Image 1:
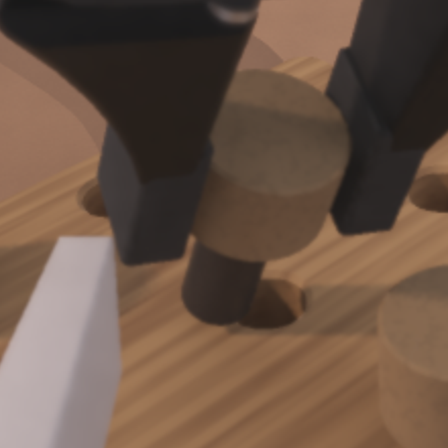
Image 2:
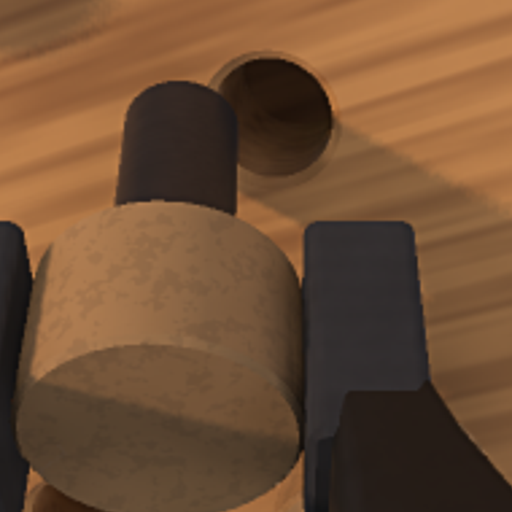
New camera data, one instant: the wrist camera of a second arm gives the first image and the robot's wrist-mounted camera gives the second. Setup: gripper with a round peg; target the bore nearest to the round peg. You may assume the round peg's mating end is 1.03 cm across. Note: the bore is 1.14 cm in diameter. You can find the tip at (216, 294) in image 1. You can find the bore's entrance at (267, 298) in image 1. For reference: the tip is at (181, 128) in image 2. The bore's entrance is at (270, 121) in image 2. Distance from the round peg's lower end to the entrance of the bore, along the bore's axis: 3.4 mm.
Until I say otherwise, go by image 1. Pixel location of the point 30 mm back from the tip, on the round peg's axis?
(261, 156)

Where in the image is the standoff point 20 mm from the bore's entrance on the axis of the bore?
(259, 184)

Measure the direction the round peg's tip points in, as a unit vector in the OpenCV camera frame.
[-0.24, 0.75, 0.62]

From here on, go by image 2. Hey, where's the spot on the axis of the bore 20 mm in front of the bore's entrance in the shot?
(225, 203)

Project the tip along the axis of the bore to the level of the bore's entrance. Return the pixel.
(190, 116)

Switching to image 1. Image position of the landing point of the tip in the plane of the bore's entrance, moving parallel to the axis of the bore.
(218, 313)

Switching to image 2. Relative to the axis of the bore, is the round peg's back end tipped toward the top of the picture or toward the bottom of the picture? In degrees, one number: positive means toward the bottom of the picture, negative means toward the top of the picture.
19

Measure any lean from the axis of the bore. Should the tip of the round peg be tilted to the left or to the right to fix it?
The tip should be tilted to the right.

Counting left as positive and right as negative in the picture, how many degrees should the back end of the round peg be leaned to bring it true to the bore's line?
9°

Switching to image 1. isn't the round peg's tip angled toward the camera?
no

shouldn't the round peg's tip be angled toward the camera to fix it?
yes
